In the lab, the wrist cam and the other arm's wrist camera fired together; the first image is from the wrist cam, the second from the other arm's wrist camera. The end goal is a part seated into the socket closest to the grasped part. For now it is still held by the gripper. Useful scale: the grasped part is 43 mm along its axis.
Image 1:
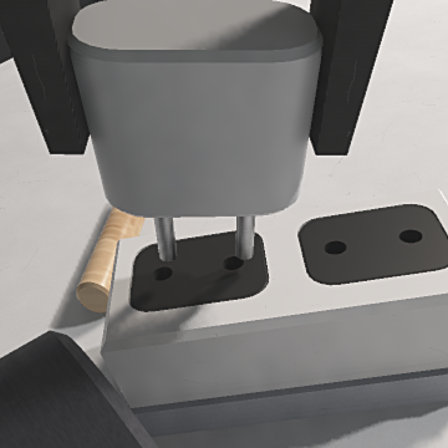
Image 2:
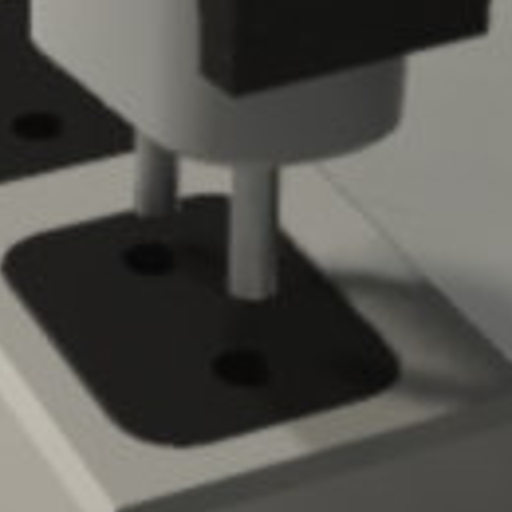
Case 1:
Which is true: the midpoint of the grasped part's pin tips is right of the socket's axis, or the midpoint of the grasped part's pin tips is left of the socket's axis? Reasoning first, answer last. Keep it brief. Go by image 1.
Tip at (206, 256), socket at (197, 268)
Gap along the axis ≈ 4.2 mm
Pushed straight in, it lands at (209, 271)
Its miss has a component of 11.3 px right
Scale that way ≈ 3.83 px/mm
Offset = 11.3 / 3.83 = 3.0 mm
Final answer: Right
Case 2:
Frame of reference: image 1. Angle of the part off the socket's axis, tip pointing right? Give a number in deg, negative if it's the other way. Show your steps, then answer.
Tip at (206, 256)
30 mm back along its center line: (200, 117)
If it were straight, that would be at (178, 115)
The difference has a component of 21.3 px right
At about 5.25 px/mm, that's 21.3 / 5.25 = 4.1 mm
Its back end leans asin(4.1 / 30) = 8° that way, so its tip points left
Final answer: -8
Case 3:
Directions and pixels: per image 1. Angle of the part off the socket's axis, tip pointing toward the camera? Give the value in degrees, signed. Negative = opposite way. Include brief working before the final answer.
If it were straight, the part would be seen about 57° from end-on
It's seen about 53° from end-on
Its back end leans 57 - 53 = 4° toward the camera, so its tip points away from the camera
Final answer: -4
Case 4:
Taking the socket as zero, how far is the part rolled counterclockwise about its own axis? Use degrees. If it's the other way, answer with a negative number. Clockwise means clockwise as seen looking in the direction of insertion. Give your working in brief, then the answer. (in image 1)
Across its tip, its midline runs from (160, 257) to (252, 255)
Matched to the socket, that would run from (160, 257) to (252, 255)
So it's rolled about 0°
Final answer: 0
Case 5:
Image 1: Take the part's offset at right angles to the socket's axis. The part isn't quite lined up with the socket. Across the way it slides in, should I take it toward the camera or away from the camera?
away
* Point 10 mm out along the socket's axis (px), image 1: (189, 232)
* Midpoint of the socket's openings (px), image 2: (196, 311)
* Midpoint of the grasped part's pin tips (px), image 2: (202, 252)
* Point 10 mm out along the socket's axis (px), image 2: (201, 223)
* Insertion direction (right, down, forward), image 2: [0.02, 0.78, 0.62]
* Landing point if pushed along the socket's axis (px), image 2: (199, 288)
